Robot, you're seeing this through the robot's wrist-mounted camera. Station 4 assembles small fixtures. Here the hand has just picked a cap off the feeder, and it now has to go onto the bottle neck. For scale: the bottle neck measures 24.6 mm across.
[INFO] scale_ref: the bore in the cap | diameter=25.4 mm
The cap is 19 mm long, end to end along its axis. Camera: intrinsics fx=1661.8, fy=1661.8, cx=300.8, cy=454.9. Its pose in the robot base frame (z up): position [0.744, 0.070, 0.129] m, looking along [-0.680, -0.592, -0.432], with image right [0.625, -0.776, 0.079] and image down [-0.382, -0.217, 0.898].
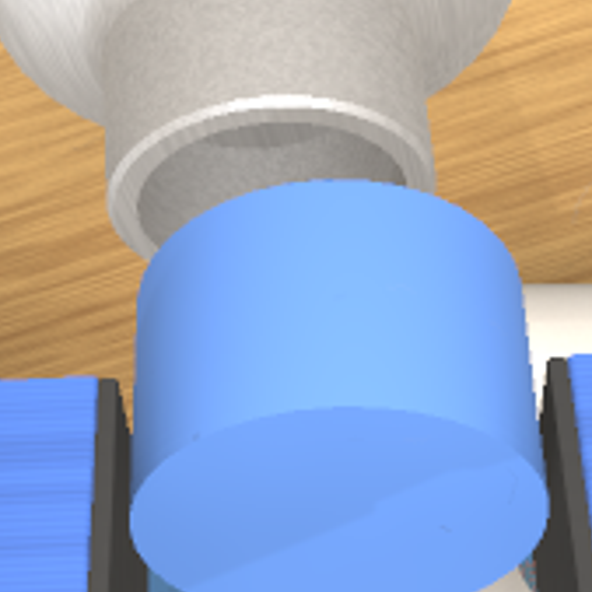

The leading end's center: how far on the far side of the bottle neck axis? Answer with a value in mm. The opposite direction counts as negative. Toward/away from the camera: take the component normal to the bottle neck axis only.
+3.1
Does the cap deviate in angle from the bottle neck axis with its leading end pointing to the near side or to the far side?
Far side
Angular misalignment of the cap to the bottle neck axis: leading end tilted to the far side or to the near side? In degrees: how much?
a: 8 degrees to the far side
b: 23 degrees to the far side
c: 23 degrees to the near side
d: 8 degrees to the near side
a
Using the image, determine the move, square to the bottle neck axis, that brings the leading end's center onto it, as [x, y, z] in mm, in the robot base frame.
[0.0, 4.6, 0.0]
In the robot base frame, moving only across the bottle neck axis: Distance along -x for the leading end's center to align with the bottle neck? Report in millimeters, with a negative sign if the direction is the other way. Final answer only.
0.0
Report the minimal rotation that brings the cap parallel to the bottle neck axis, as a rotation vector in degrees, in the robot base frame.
[7, -4, 0]
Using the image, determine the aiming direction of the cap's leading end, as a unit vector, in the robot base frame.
[-0.07, -0.12, -0.99]
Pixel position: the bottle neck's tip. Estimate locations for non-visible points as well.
(272, 205)
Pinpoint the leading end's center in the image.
(329, 307)
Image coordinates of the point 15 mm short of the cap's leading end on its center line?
(336, 478)
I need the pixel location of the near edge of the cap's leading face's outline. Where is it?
(320, 176)
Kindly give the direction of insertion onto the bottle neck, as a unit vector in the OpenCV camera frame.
[-0.08, -0.90, 0.43]
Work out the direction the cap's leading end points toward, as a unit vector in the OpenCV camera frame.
[-0.03, -0.84, 0.55]
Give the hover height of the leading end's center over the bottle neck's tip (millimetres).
7.4 mm
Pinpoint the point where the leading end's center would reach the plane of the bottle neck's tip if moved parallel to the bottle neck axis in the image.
(320, 224)
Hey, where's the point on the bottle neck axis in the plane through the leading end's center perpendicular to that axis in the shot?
(280, 290)
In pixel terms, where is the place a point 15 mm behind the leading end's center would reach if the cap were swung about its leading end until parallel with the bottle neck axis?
(347, 491)
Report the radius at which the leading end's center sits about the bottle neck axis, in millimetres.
4.6 mm
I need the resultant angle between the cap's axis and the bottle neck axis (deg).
8 degrees
